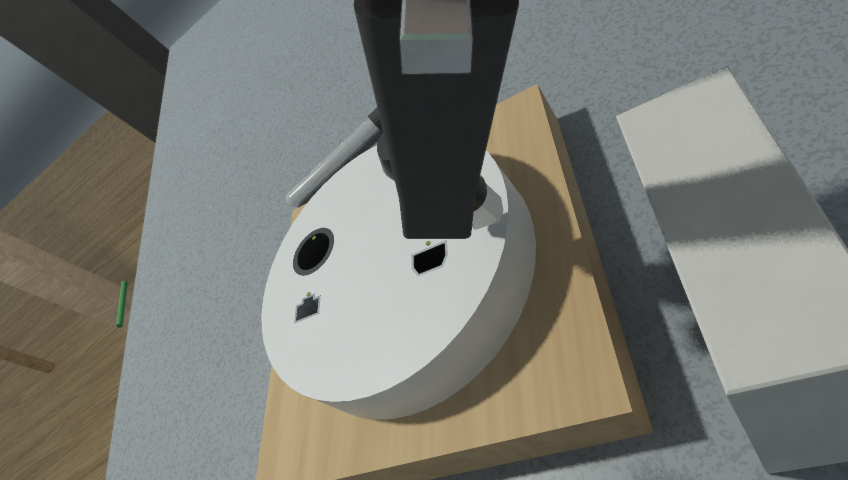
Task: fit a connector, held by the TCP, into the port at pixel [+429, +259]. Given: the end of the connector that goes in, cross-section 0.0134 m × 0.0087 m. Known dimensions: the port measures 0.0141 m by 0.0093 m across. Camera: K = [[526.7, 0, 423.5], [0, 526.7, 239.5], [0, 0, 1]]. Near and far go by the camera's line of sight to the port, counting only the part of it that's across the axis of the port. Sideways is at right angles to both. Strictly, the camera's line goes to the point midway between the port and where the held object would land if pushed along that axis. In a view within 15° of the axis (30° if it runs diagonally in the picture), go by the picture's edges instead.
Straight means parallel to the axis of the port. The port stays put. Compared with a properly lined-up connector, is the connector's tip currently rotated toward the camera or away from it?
The tip is rotated 10° away from the camera.
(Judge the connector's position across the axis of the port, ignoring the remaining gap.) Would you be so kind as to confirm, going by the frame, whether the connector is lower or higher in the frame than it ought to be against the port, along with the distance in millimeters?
Higher, 26 mm
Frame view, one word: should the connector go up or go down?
down
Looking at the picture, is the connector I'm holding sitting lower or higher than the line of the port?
higher
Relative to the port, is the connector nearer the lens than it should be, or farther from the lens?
Nearer
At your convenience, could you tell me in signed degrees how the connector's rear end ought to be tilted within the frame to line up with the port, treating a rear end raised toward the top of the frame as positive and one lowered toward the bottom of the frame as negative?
+6°
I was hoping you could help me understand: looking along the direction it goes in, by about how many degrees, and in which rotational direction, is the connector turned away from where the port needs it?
4° clockwise
